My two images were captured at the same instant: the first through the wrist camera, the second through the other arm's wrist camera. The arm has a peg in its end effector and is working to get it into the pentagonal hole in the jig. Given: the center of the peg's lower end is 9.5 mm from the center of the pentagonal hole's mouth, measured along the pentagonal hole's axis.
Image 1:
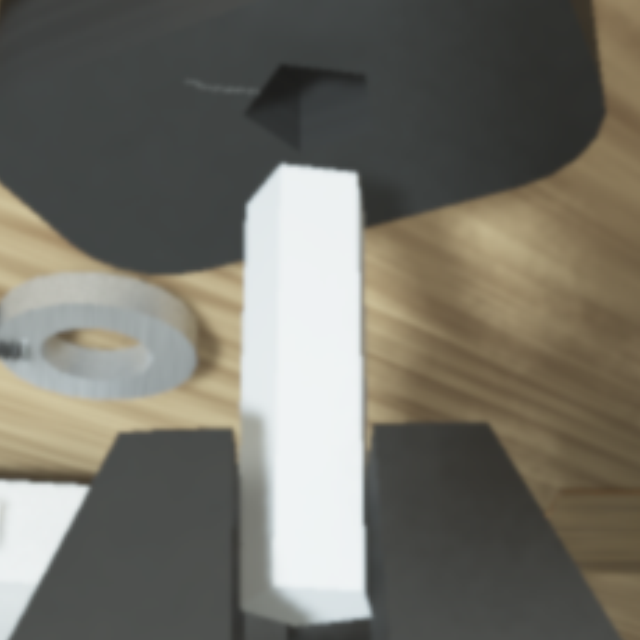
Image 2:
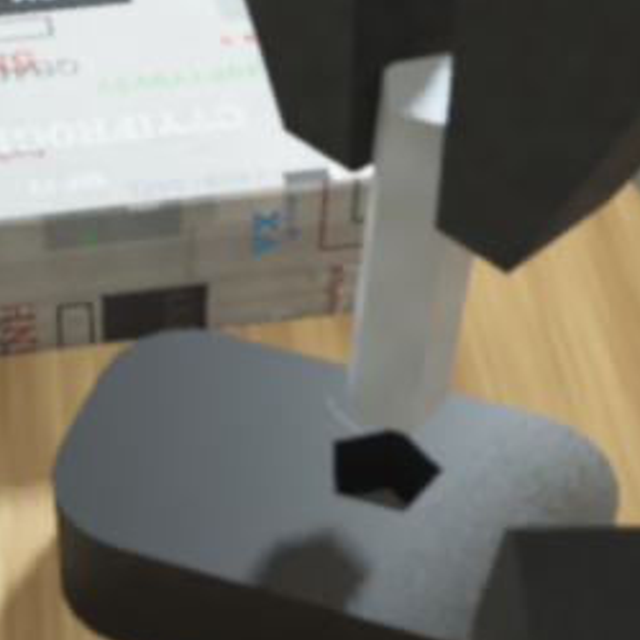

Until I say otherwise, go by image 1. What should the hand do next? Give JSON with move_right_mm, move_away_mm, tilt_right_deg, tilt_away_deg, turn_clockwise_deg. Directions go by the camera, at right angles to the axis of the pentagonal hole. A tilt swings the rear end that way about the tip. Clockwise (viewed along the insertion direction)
{"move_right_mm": 0.2, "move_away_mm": 0.2, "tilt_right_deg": 0, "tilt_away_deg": 0, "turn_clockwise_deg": 0}
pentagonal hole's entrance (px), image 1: (312, 108)
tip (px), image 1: (309, 201)
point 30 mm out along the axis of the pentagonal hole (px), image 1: (310, 435)
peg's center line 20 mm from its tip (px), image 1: (308, 427)
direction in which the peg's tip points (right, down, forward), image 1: [0.01, -0.90, 0.43]
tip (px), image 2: (392, 396)
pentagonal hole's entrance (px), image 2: (382, 468)
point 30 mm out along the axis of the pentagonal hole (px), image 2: (418, 223)
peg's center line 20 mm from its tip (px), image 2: (418, 226)
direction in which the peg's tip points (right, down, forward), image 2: [-0.01, 0.64, 0.77]
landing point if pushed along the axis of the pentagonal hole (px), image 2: (382, 466)
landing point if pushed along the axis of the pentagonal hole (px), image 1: (310, 106)
